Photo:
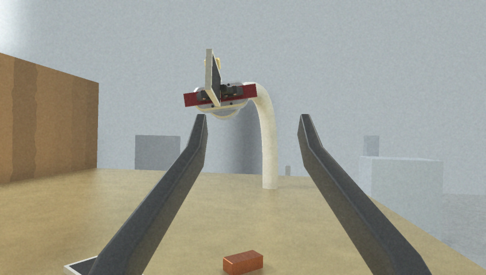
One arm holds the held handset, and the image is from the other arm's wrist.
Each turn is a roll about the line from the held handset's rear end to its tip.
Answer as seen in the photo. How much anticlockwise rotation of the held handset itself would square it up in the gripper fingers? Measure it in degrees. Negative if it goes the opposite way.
10

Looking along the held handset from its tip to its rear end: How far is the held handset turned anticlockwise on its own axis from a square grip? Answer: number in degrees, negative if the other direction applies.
-10

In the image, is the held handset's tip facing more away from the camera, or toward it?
Toward

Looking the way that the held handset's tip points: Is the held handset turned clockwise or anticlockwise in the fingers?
Anticlockwise
